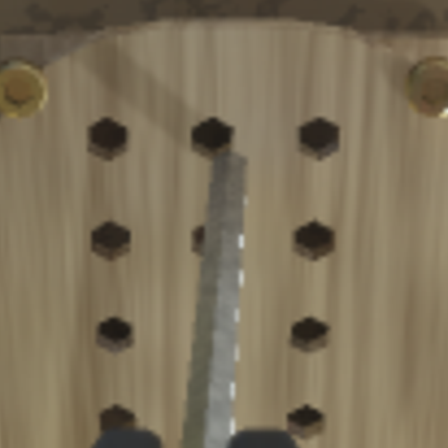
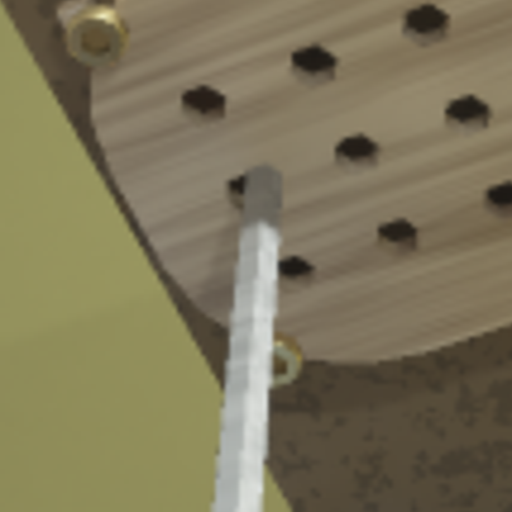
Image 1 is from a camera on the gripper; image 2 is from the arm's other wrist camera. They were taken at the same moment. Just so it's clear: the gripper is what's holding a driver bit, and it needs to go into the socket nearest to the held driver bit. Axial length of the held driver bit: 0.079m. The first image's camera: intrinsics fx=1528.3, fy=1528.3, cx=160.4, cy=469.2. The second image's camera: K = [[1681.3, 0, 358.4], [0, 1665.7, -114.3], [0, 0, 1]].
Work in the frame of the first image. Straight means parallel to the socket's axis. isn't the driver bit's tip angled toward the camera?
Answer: no

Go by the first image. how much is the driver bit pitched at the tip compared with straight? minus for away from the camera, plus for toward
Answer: -2°

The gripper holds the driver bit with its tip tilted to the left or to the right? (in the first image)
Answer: The tip is tilted to the right.

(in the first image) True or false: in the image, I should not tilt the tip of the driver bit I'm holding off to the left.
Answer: False

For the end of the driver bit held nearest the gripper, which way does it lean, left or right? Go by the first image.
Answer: left

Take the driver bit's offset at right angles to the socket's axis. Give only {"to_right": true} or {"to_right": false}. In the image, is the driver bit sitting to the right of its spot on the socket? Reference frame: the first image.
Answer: {"to_right": true}

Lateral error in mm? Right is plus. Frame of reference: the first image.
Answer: 1.6 mm

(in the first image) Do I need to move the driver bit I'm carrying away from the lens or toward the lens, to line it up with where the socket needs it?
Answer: I need to move it toward the lens.

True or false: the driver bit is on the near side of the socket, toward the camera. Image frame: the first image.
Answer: False
